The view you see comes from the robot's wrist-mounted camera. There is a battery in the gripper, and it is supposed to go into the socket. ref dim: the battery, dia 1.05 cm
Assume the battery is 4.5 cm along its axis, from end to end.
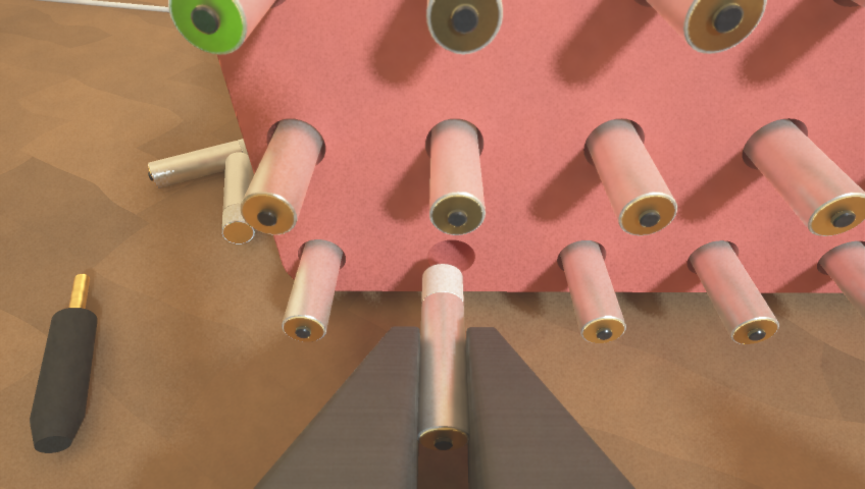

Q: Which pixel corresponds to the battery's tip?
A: (442, 276)
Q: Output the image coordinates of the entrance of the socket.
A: (451, 257)
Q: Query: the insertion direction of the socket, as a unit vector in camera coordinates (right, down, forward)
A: [0.01, -0.69, 0.73]
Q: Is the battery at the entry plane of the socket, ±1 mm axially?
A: No
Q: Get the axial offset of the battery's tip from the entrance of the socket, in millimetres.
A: 7.2
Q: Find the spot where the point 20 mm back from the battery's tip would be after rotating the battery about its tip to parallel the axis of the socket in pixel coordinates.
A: (442, 339)
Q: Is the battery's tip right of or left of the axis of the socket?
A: Left
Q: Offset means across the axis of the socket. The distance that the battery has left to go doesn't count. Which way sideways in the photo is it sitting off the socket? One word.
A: left
